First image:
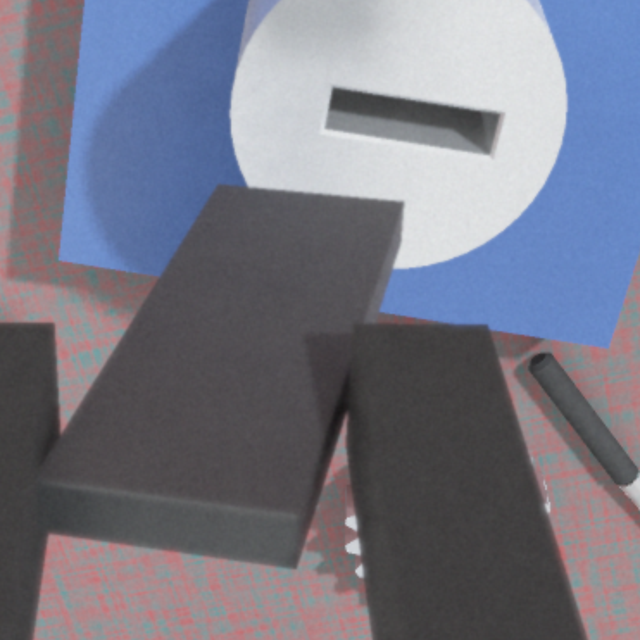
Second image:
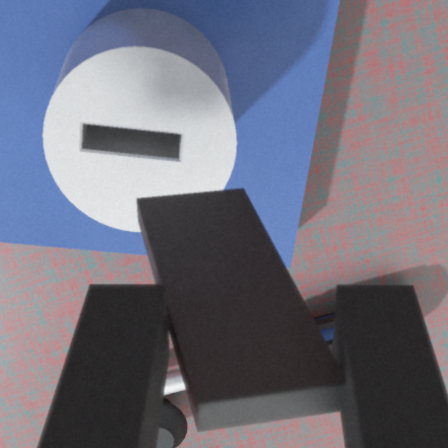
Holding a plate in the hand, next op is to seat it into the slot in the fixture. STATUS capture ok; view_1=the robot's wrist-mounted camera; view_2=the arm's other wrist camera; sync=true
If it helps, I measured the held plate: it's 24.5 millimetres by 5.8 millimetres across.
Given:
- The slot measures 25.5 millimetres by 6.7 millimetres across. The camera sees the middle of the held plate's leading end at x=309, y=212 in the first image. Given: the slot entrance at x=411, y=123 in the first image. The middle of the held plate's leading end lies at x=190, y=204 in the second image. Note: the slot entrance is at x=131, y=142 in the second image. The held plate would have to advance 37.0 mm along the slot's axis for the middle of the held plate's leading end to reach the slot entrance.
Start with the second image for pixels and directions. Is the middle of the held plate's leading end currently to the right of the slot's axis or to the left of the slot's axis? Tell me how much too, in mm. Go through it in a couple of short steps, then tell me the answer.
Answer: Tip at x=190, y=204, slot at x=131, y=142
Gap along the axis ≈ 37.0 mm
Pushed straight in, it lands at x=188, y=145
Its miss has a component of 56.9 px to the right
Scale that way ≈ 3.86 px/mm
Offset = 56.9 / 3.86 = 14.7 mm
=> Right, 14.7 mm

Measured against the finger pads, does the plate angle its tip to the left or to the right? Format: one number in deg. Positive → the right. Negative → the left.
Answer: -13

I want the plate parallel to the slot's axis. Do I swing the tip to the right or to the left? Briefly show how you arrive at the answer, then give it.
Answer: Tip at x=190, y=204
50 mm back along its center line: x=238, y=322
If it were straight, that would be at x=195, y=319
The difference has a component of 43.7 px to the right
At about 5.52 px/mm, that's 43.7 / 5.52 = 7.9 mm
Its tail end leans asin(7.9 / 50) = 9° that way, so its tip points to the left
=> Right

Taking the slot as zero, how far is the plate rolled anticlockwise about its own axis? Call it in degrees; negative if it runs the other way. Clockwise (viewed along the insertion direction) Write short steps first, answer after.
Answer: Across its tip, its midline runs from x=136, y=209 to x=243, y=199
Matched to the slot, that would run from x=136, y=202 to x=243, y=205
So it's rolled about 8° anticlockwise
=> 8
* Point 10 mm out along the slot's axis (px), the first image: x=414, y=147
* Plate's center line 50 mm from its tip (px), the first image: x=225, y=392
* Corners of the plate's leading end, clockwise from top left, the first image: x=218, y=183, x=404, y=200, x=401, y=242, x=217, y=224
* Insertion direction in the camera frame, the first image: [0.09, -0.53, 0.85]
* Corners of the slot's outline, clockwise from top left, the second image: x=82, y=124, x=181, y=135, x=179, y=159, x=81, y=149
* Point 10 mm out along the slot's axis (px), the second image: x=130, y=156
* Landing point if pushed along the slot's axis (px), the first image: x=314, y=112
